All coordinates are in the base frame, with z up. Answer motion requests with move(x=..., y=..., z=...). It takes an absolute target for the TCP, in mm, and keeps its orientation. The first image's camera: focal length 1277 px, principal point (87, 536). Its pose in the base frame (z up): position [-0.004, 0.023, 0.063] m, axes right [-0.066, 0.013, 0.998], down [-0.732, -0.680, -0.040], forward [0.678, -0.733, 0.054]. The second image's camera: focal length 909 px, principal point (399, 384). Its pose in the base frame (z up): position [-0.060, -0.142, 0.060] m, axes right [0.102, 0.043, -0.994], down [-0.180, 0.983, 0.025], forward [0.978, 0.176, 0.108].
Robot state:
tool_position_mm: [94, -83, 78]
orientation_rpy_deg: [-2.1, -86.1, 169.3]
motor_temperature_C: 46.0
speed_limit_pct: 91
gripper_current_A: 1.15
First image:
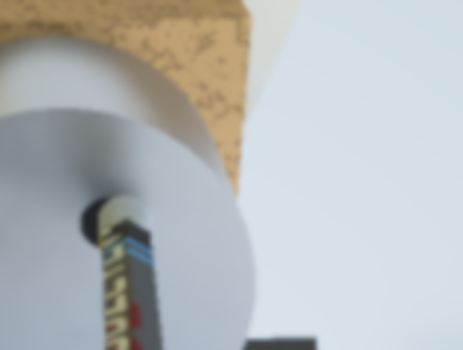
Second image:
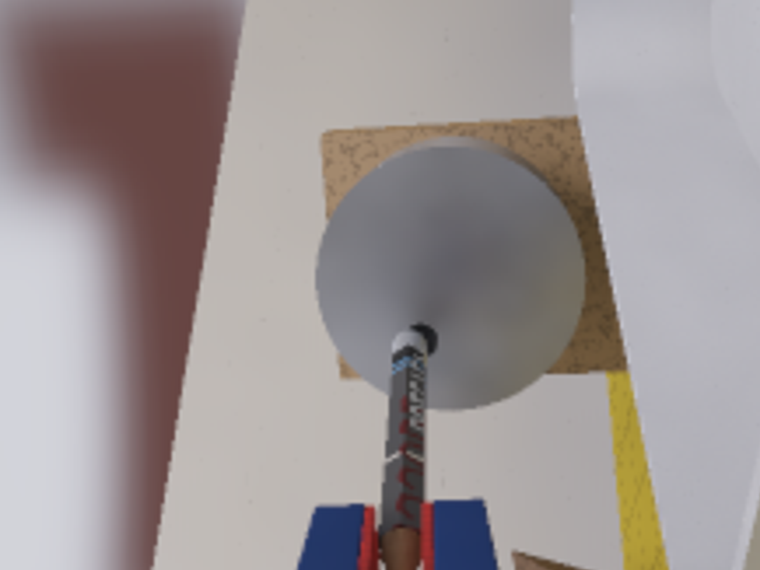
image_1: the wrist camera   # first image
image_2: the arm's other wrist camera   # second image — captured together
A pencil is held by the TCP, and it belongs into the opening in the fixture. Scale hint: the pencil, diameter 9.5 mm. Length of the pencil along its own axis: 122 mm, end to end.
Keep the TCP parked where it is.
move(x=94, y=-83, z=78)
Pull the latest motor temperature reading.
46.0 C
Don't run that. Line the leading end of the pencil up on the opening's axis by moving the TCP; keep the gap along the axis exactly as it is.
move(x=94, y=-84, z=75)
